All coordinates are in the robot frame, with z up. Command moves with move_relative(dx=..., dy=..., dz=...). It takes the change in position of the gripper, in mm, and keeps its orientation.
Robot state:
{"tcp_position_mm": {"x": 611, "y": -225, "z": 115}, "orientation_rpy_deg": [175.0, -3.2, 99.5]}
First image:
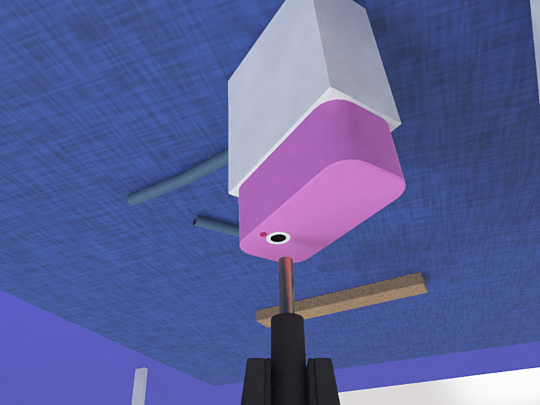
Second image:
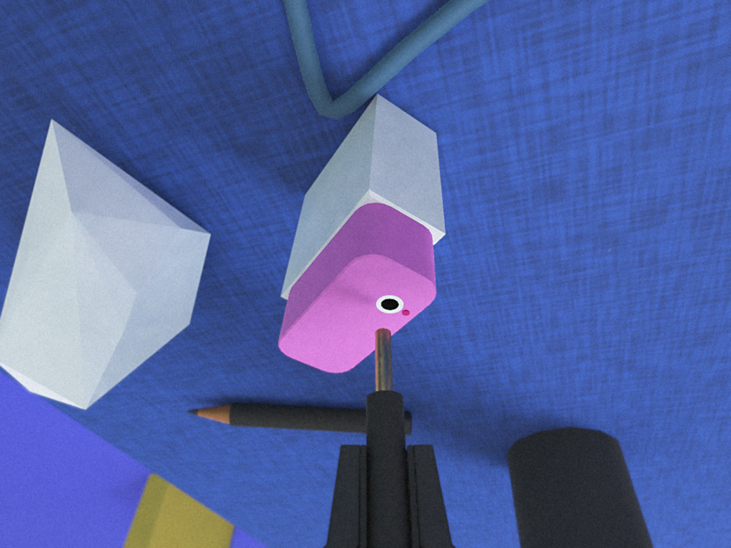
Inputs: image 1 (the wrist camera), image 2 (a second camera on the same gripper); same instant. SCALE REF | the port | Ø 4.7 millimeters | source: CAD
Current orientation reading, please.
[175.0, -3.2, 99.5]
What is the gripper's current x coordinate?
611
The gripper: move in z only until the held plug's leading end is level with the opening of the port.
move_relative(dx=0, dy=0, dz=-7)
